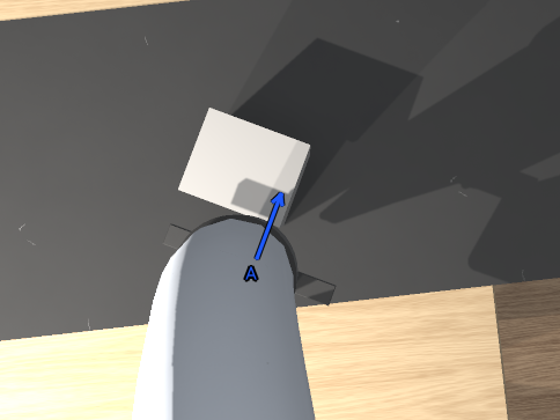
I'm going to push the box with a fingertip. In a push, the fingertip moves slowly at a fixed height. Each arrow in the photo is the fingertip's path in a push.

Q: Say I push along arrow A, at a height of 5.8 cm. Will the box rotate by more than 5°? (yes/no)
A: yes
